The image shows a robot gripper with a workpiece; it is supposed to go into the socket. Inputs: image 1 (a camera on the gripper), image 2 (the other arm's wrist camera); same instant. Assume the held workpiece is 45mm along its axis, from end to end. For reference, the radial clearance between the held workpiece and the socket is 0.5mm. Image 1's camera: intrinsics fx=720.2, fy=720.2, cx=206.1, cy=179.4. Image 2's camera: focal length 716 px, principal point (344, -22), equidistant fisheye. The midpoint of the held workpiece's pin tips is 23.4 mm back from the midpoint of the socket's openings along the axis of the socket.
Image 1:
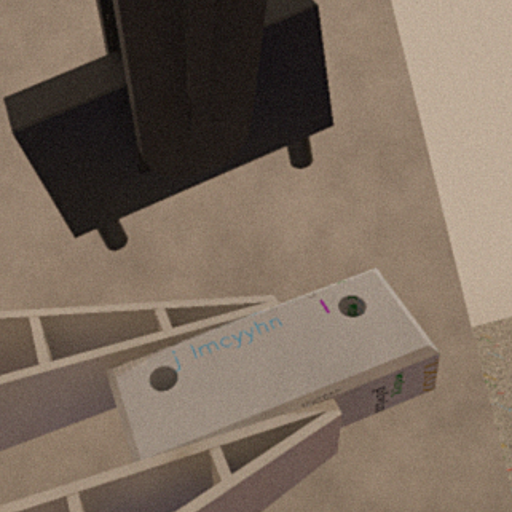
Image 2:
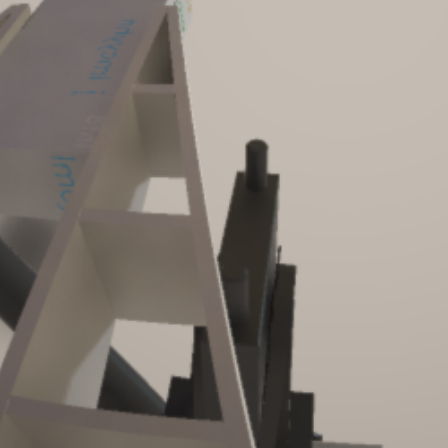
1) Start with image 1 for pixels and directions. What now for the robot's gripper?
Tilt the workpiece's tail end 6° right and 6° away from the camera, pivoting on its leading end. Move the workpiece 6.3 mm right and 23.6 mm towards the camera. Then push it straight in.

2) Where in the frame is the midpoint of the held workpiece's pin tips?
(210, 201)

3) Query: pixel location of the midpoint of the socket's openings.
(260, 341)

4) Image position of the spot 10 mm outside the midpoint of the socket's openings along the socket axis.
(256, 314)

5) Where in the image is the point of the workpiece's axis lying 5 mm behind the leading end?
(205, 187)

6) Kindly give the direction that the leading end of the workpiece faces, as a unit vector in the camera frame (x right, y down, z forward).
[0.22, 0.65, 0.73]

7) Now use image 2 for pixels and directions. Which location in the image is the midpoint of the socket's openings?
(116, 105)

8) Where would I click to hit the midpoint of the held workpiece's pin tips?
(246, 199)

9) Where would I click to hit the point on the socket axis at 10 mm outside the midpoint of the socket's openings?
(124, 145)

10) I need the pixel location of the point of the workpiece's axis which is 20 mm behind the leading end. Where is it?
(245, 270)

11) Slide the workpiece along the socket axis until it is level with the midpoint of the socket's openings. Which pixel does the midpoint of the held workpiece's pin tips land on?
(237, 109)

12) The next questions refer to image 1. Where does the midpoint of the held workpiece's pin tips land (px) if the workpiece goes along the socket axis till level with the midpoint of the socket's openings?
(222, 268)

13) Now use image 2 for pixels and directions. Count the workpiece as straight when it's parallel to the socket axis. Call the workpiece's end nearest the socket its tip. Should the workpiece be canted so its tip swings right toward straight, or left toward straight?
Left

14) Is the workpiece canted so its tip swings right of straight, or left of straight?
Right

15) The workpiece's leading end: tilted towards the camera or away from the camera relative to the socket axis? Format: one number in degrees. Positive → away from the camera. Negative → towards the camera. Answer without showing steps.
6

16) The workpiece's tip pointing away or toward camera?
away
